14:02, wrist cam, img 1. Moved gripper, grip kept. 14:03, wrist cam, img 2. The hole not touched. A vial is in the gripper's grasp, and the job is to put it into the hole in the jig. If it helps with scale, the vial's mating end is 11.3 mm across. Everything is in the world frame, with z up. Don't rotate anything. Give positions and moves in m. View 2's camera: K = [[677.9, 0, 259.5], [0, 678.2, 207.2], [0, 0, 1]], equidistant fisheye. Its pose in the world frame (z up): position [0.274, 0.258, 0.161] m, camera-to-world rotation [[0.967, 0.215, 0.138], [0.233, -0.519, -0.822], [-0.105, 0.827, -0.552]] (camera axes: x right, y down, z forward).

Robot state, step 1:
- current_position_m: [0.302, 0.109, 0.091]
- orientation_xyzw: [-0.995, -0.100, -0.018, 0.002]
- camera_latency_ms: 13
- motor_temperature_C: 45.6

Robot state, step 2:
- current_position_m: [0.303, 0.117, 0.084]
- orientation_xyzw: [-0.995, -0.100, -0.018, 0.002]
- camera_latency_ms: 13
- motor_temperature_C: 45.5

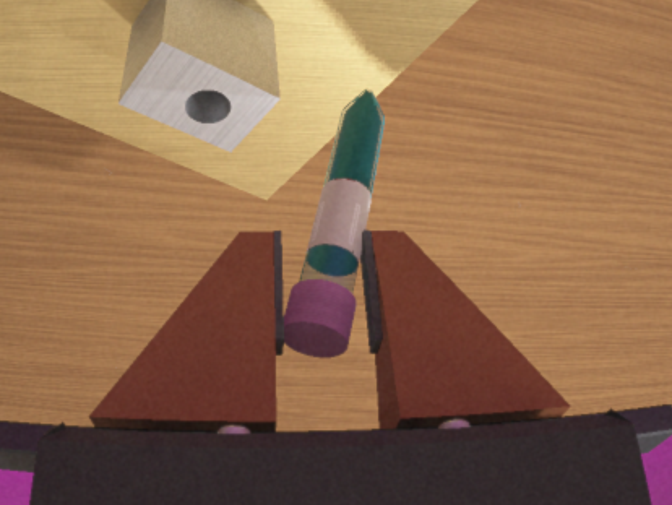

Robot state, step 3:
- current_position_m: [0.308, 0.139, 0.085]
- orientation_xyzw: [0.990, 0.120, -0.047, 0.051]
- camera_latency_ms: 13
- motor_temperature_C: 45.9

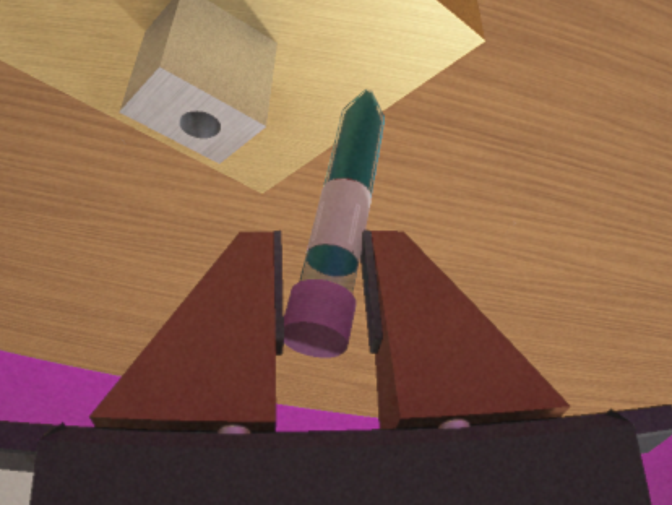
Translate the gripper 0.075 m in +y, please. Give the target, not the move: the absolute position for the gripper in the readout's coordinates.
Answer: [0.308, 0.214, 0.085]

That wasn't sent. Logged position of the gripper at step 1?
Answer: [0.302, 0.109, 0.091]

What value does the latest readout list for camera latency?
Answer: 13 ms
